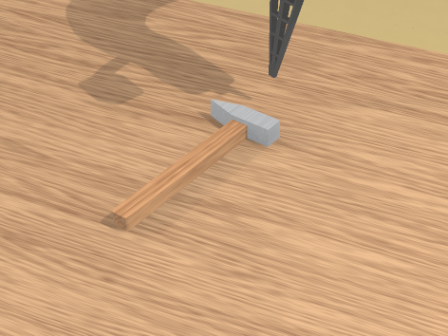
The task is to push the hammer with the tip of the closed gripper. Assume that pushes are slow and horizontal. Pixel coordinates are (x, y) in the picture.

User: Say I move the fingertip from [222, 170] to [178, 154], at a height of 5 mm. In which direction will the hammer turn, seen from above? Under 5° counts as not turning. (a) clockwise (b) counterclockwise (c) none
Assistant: a
